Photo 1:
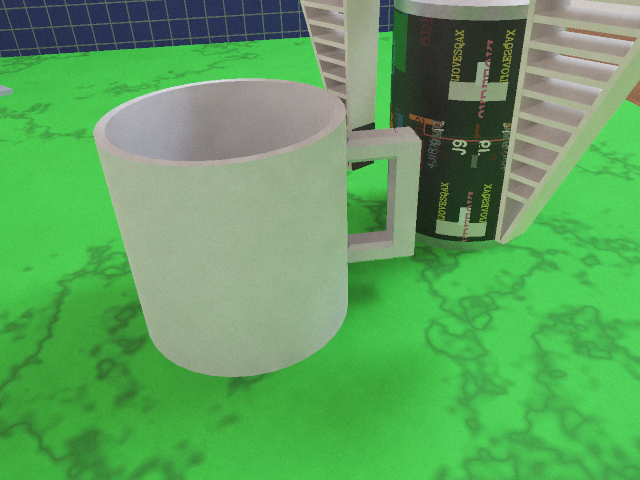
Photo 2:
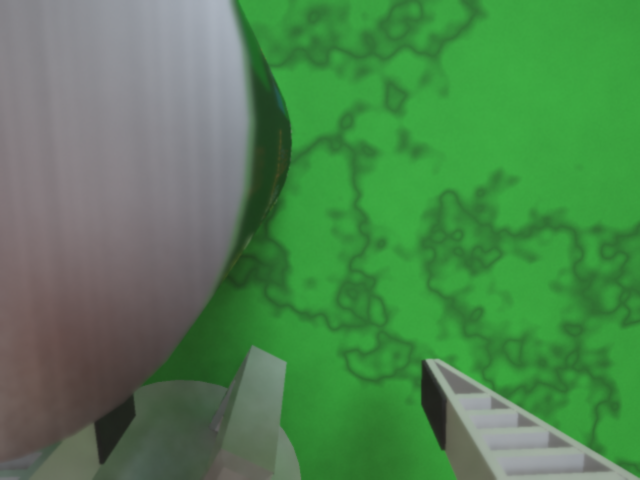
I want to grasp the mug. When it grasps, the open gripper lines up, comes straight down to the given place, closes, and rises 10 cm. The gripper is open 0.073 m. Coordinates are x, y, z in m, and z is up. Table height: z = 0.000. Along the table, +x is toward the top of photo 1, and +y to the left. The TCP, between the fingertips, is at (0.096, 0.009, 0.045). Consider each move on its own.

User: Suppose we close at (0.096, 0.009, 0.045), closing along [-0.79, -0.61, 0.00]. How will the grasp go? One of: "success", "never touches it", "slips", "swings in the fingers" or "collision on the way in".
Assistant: slips

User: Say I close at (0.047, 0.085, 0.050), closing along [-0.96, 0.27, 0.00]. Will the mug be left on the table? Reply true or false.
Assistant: false

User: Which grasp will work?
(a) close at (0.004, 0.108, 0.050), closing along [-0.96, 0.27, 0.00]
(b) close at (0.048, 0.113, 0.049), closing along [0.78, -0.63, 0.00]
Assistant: (b)

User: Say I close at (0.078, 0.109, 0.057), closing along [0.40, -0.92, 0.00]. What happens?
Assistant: It's held firmly, and lifts cleanly.

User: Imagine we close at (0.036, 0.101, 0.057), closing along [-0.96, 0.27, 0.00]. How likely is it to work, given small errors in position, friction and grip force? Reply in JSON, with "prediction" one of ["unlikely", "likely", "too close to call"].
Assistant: {"prediction": "likely"}

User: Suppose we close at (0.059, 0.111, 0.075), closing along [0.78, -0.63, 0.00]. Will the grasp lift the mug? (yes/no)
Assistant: yes

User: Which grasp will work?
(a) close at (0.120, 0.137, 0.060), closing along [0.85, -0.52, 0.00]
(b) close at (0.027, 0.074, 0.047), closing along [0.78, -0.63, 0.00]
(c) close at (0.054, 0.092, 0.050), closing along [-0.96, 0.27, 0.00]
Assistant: (c)
